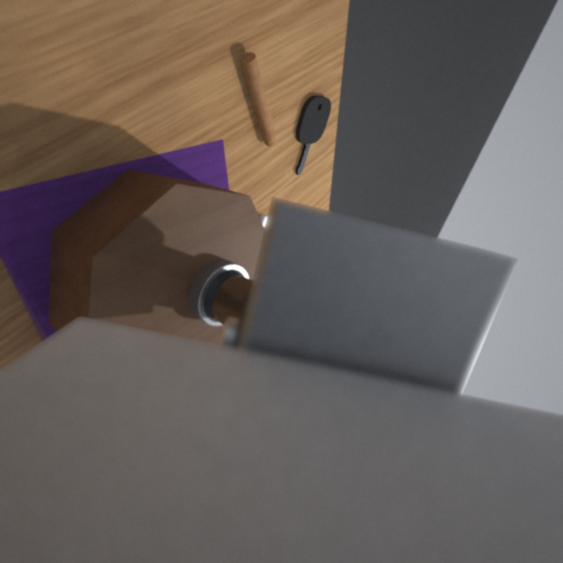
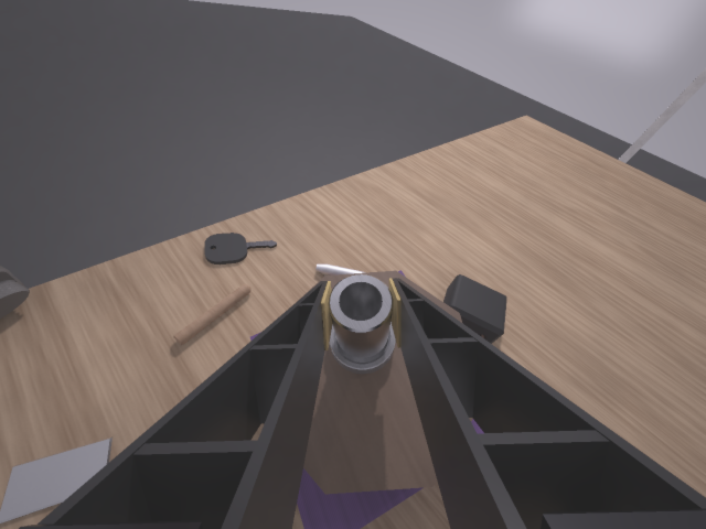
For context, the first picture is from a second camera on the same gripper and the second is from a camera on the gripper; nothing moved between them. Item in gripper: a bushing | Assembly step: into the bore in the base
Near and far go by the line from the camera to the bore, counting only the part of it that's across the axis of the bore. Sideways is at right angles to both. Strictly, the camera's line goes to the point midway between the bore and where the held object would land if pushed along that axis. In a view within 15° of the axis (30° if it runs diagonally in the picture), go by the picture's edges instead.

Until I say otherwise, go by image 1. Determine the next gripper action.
It's lined up and straight, so slide it straight in.
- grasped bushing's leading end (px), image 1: (232, 299)
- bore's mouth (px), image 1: (226, 296)
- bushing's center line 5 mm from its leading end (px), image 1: (241, 304)
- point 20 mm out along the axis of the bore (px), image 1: (259, 313)
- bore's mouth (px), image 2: (362, 335)
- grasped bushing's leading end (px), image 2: (362, 331)
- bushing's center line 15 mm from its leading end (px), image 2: (361, 316)
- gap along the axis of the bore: 4 mm
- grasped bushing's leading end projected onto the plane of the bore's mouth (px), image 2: (362, 335)
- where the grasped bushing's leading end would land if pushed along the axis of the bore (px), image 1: (226, 296)
